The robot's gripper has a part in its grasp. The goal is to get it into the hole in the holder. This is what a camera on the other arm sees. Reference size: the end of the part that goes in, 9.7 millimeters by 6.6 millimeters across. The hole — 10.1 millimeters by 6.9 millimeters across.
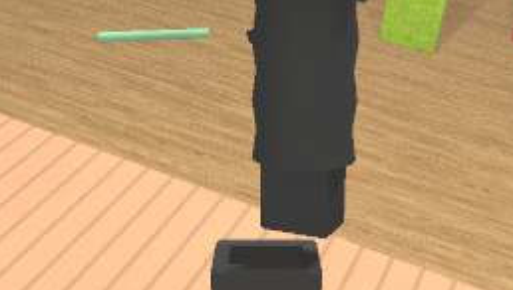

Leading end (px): (302, 226)
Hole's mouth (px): (266, 253)
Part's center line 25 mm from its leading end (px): (305, 43)
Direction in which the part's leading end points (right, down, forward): [0.00, 0.97, 0.25]
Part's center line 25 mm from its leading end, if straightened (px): (305, 43)
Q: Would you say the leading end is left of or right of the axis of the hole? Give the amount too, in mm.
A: Right, 5.0 mm
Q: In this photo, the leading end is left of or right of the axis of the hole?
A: Right
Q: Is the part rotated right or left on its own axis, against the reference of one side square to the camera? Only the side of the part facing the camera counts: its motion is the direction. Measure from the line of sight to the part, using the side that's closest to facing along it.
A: Left
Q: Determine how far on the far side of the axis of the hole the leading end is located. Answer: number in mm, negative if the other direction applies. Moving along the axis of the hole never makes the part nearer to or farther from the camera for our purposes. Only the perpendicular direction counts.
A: -0.1
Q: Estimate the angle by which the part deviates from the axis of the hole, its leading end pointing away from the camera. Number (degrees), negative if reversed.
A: 0
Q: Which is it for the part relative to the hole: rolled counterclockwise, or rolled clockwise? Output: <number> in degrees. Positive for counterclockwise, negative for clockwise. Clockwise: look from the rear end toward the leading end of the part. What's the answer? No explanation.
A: -26
